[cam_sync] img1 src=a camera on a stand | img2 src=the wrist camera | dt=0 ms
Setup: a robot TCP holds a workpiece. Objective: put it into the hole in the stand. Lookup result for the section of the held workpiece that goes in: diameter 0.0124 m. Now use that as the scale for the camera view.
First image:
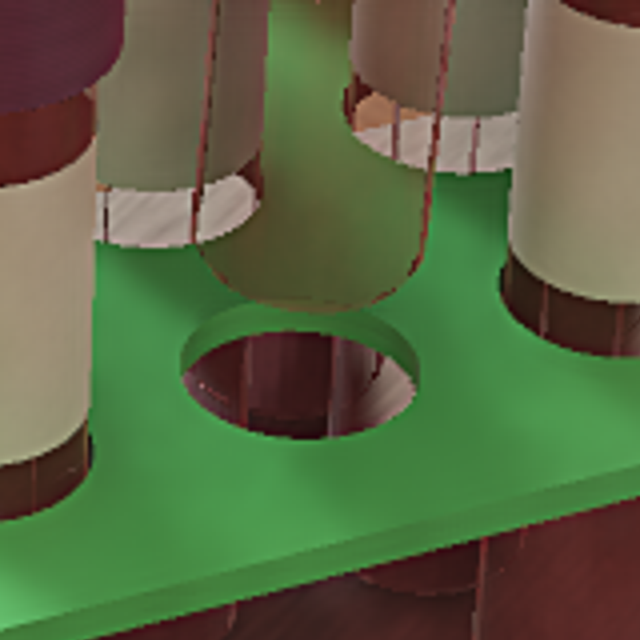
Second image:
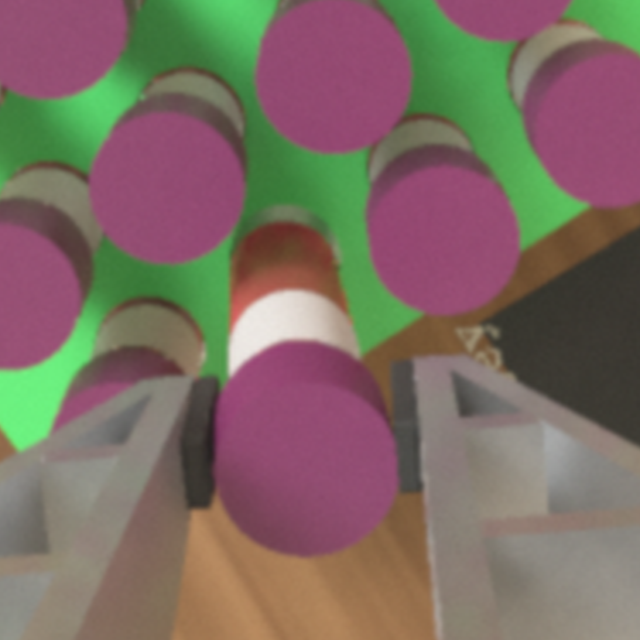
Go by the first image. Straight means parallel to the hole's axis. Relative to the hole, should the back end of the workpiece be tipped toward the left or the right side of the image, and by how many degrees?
Toward the left side, 2.2 degrees
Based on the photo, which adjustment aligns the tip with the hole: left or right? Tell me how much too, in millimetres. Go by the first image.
0 mm
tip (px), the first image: (307, 252)
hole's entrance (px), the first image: (299, 368)
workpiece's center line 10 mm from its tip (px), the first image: (324, 88)
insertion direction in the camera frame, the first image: [-0.03, 0.70, 0.71]
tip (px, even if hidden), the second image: (284, 272)
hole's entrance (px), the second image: (285, 259)
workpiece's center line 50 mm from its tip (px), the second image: (299, 404)
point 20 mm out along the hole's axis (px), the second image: (283, 302)
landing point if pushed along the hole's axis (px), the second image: (284, 257)
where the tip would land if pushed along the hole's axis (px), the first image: (300, 365)
